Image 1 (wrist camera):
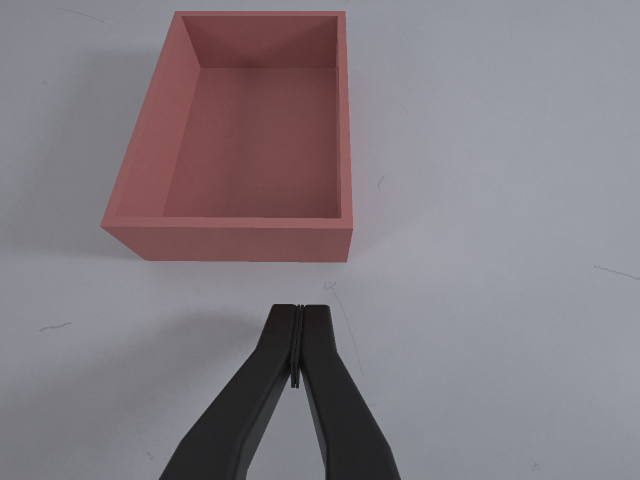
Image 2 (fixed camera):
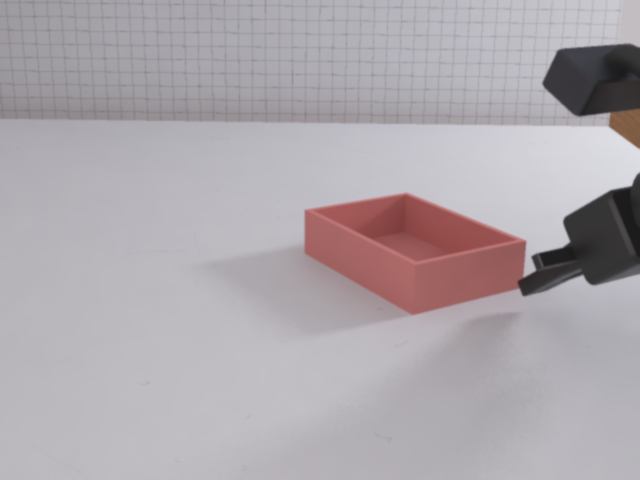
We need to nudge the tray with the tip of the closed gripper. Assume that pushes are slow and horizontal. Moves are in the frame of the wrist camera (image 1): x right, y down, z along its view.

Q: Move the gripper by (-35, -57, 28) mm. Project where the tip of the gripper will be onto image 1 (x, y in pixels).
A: (226, 173)

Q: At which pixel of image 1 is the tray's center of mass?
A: (255, 133)

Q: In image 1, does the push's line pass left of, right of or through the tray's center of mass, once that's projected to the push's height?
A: Left of it

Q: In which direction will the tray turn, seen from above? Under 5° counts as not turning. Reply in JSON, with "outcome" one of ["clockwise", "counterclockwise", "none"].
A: {"outcome": "clockwise"}
